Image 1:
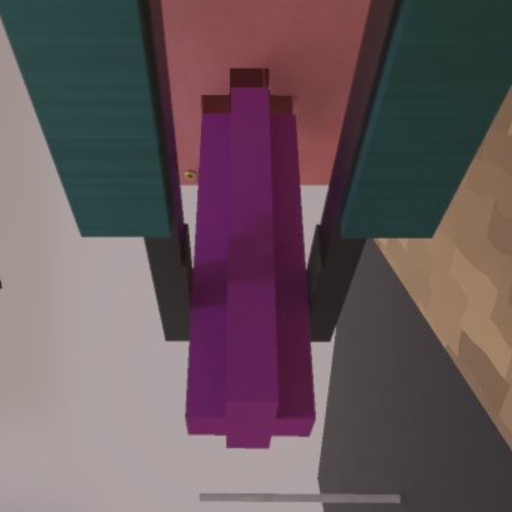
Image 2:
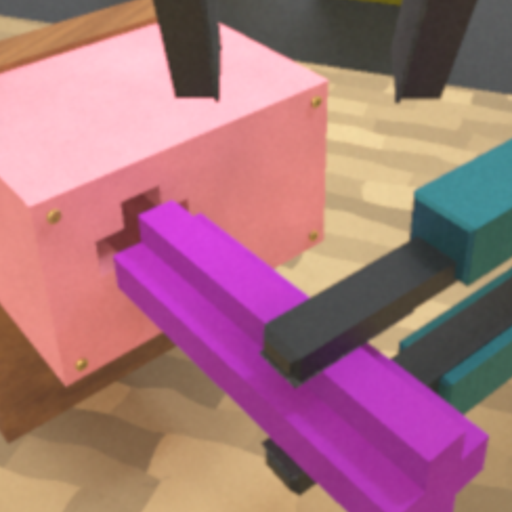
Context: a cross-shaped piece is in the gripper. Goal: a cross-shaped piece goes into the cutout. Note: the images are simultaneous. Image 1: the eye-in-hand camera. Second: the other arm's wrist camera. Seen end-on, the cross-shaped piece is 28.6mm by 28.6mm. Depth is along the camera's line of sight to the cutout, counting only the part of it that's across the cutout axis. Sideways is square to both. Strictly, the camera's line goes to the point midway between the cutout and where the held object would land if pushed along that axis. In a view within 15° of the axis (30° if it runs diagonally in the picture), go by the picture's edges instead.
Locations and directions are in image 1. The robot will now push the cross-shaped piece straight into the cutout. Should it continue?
Yes. It's lined up and straight, so slide it straight in.
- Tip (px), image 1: (248, 129)
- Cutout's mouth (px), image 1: (248, 112)
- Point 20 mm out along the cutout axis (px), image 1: (249, 156)
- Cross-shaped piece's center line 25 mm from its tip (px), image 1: (248, 187)
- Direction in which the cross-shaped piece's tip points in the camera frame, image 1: [0.02, -0.88, 0.47]
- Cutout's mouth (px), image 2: (145, 236)
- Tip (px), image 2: (160, 249)
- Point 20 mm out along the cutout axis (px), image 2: (185, 272)
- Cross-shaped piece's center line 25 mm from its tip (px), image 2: (214, 296)
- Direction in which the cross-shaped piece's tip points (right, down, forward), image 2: [-0.65, -0.39, 0.66]
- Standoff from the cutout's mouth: 8 mm
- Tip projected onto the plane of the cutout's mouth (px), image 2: (145, 235)
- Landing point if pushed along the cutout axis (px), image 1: (247, 112)
